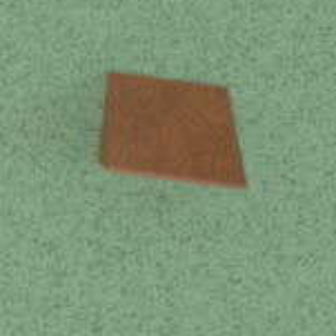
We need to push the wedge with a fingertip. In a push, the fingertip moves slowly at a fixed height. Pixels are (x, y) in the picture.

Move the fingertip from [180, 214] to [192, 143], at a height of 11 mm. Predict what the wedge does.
It slides, and turns counterclockwise by about 20° (seen from above).

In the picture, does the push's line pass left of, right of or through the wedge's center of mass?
Right of it

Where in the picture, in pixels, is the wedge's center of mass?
[167, 139]

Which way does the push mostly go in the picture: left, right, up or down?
up
